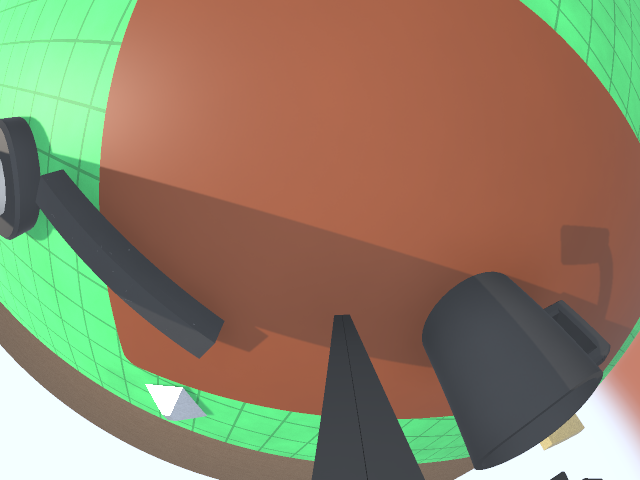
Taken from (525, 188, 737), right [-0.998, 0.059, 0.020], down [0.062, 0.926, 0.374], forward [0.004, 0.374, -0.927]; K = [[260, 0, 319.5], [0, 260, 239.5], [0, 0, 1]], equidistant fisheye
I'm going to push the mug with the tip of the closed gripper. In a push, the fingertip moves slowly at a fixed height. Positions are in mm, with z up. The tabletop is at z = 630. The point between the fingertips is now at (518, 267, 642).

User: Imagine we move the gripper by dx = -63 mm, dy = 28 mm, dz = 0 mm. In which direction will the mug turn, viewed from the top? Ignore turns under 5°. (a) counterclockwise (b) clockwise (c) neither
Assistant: a

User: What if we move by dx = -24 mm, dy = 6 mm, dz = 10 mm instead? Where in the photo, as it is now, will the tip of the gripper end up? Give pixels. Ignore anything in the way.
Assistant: (394, 339)
